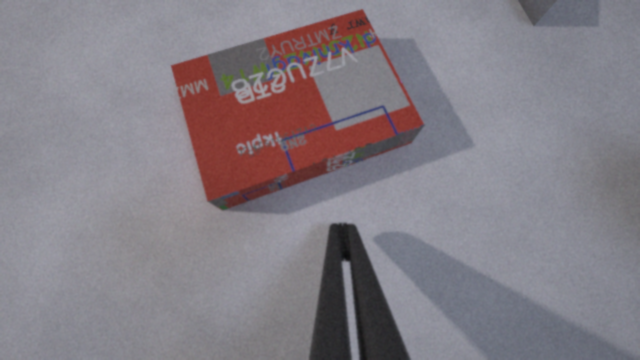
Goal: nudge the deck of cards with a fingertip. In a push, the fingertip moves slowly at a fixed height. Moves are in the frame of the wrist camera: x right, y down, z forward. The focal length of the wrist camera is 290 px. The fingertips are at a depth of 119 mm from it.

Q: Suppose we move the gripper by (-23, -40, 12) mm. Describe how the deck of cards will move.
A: It slides, and turns clockwise by about 10° (seen from above).

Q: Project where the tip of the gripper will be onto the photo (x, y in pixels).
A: (288, 135)

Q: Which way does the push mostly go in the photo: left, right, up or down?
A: up

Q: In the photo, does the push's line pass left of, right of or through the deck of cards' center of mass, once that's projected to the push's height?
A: Left of it
